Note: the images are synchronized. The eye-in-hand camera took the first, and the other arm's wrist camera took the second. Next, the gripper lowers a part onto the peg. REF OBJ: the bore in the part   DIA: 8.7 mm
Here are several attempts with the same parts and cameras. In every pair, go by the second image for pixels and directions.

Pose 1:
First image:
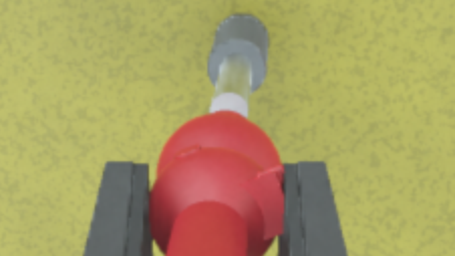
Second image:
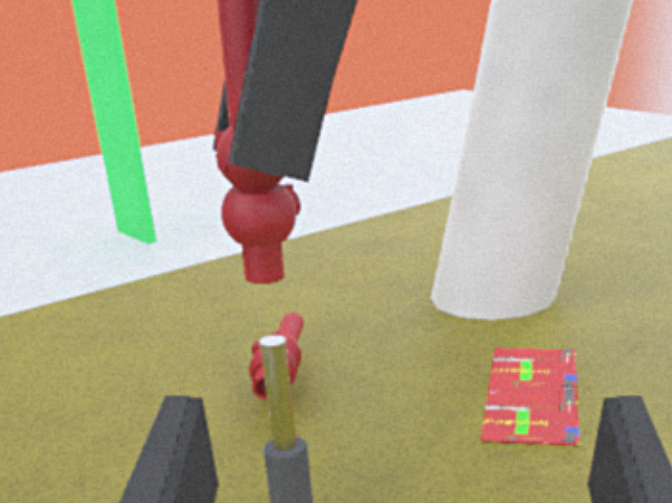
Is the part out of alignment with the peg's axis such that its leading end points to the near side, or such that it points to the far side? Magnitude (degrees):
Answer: 0°
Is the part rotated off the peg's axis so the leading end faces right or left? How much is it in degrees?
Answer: left, 1°
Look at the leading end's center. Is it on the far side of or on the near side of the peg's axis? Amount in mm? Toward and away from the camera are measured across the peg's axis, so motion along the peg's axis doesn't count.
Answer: far side, 0.2 mm
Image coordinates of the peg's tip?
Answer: (272, 340)
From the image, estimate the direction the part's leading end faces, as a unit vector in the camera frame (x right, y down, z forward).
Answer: [0.01, 0.88, 0.48]

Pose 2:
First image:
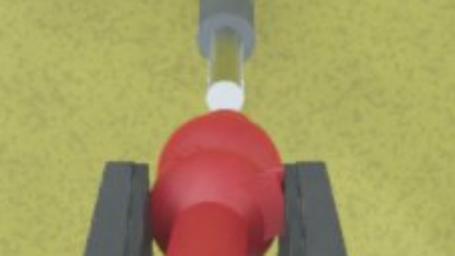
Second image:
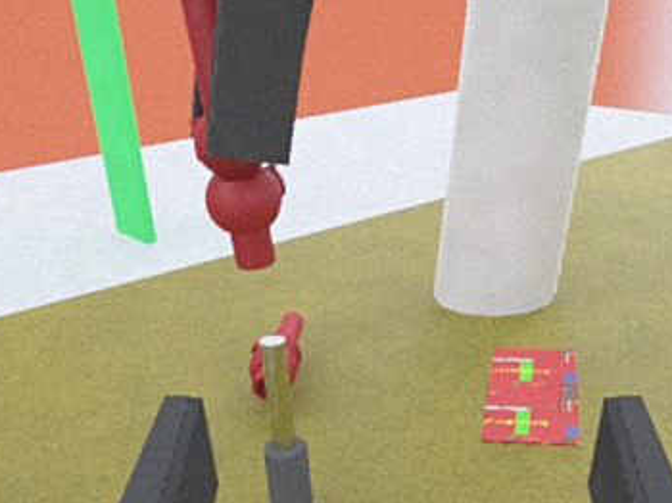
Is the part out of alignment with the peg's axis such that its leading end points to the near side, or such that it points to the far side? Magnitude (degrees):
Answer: far side, 4°
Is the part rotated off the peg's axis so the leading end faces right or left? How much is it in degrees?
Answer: right, 4°
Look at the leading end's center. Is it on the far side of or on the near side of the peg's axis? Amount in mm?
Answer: near side, 0.1 mm
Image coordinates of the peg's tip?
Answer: (272, 340)
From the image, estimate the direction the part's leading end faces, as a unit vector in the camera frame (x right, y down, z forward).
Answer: [0.10, 0.83, 0.55]

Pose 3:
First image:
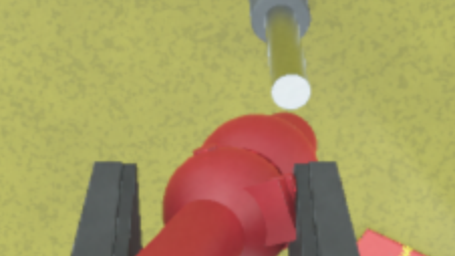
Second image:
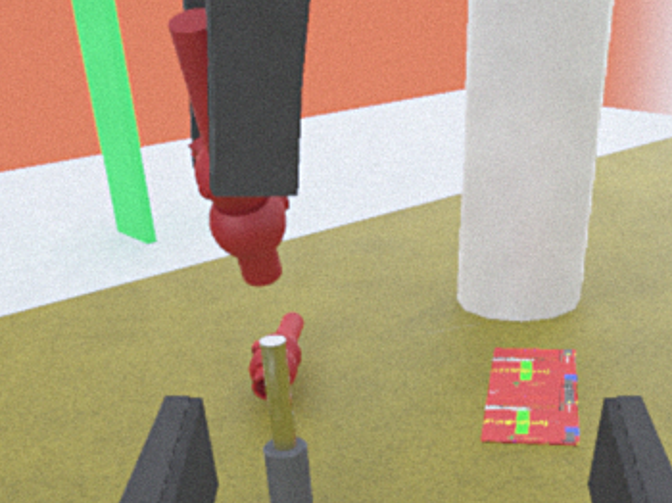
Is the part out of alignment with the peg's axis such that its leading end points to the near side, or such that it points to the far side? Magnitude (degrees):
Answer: far side, 21°
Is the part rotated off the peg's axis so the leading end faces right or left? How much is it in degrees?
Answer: right, 7°
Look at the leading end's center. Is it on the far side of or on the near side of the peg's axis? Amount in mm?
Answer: near side, 2.5 mm
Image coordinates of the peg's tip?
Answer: (272, 340)
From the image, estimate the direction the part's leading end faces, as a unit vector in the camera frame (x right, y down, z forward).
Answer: [0.09, 0.62, 0.78]

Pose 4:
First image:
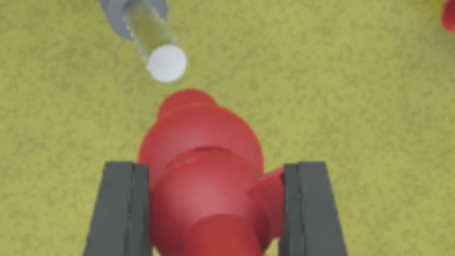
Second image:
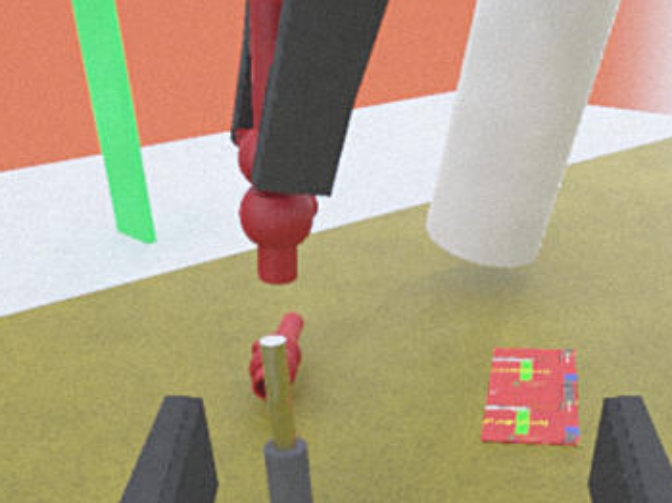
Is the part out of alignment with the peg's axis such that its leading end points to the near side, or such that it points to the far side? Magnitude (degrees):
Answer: far side, 5°
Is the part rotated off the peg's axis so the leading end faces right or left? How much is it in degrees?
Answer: left, 5°
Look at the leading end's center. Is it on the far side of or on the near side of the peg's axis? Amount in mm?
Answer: far side, 1.0 mm
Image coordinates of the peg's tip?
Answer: (272, 340)
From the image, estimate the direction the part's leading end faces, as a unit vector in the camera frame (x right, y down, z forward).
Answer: [-0.06, 0.83, 0.55]

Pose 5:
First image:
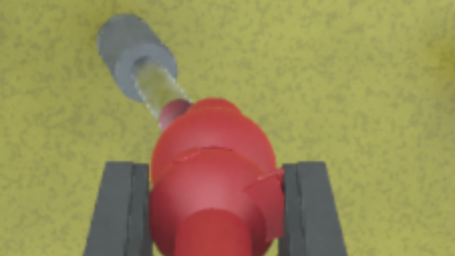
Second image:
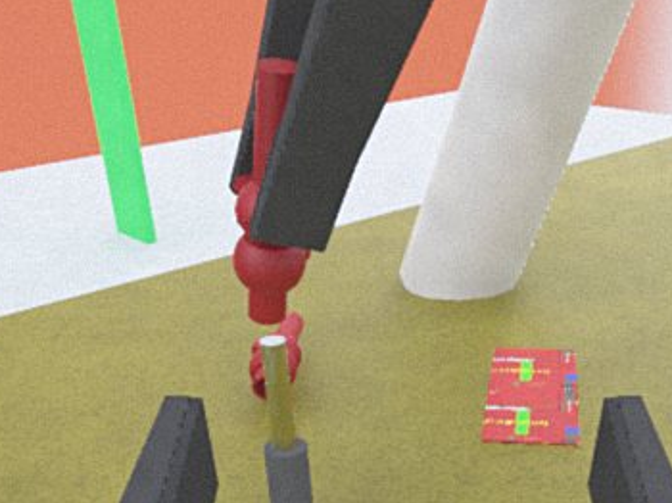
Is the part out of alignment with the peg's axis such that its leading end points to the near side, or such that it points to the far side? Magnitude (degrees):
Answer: far side, 12°
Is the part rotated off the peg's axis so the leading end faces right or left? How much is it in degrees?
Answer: left, 8°
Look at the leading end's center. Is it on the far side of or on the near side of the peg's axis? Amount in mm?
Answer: far side, 5.4 mm
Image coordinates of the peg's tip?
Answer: (272, 340)
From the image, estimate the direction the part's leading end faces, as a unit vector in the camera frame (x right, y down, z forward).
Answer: [-0.14, 0.76, 0.64]
